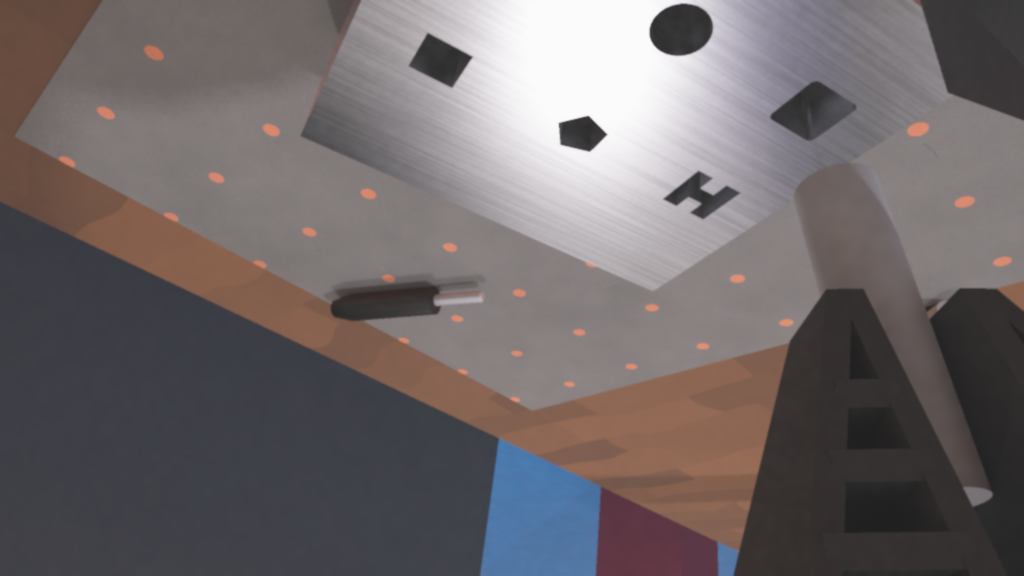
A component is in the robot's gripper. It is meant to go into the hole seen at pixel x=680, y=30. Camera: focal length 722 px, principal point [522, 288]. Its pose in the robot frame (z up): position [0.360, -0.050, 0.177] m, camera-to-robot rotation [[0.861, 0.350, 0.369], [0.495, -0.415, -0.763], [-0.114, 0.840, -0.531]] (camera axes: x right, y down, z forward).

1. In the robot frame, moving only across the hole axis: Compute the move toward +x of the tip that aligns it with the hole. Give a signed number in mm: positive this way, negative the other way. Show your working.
Move to the right ≈ -18.5 mm, along [0.68, 0.74, 0.00]
Move further from the camera ≈ 3.6 mm, along [0.74, -0.68, 0.00]
x: -18.5 × 0.68 + 3.6 × 0.74 = -9.9 mm
=> -9.9
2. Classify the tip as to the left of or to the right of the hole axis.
right
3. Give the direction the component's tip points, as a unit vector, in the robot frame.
[-0.11, -0.06, -0.99]
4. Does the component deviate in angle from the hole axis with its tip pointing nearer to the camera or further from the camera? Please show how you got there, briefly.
Tip at [834, 189]
10 mm back along its center line: [856, 258]
If it were straight, that would be at [845, 257]
The difference has a component of 2.2 px further from the camera
At about 5.13 px/mm, that's 2.2 / 5.13 = 0.4 mm
Its rear end leans asin(0.4 / 10) = 2° that way, so its tip points nearer to the camera
=> nearer
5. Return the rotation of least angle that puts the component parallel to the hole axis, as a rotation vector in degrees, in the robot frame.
[4, -7, 0]
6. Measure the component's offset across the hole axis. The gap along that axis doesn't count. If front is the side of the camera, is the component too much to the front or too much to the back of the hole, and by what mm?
Too much to the front, 3.6 mm.
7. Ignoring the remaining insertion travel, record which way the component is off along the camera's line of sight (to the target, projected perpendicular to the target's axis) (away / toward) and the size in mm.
Toward, 3.6 mm
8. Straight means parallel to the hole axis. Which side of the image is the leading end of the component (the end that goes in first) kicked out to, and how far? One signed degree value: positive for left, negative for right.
7°
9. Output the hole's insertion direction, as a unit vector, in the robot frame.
[0.00, 0.00, -1.00]
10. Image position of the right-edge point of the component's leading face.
[877, 181]
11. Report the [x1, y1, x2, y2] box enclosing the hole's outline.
[648, 3, 713, 56]
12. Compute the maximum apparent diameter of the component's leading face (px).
87 px
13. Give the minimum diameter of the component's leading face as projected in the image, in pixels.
46 px
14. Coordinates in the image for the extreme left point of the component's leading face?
[793, 197]
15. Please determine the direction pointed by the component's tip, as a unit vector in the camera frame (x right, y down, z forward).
[-0.02, -0.85, 0.53]
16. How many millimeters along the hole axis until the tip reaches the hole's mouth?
38.9 mm
